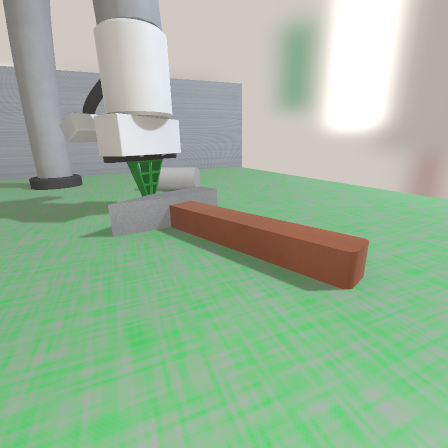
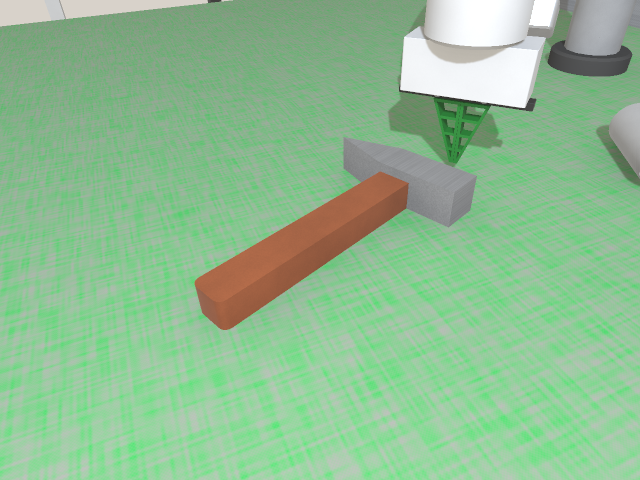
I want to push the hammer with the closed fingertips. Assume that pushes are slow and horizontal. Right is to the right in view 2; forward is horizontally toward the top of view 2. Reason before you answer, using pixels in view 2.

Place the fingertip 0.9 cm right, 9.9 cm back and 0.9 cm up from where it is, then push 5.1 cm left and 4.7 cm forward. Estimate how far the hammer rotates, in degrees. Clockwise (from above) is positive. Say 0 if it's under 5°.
Center of mass: (402, 184)
Path: (504, 221) to (412, 186)
Looking along the push, its line passes 0.1 cm left of the center of mass.
That leaves almost no lever to turn it.
Answer: 0
